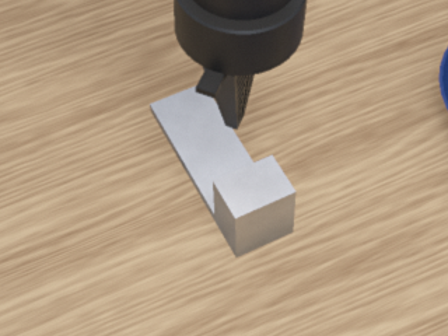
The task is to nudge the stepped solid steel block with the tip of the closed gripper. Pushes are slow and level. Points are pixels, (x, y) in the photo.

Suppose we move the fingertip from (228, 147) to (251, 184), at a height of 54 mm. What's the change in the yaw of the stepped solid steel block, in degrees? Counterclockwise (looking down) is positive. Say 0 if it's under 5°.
0
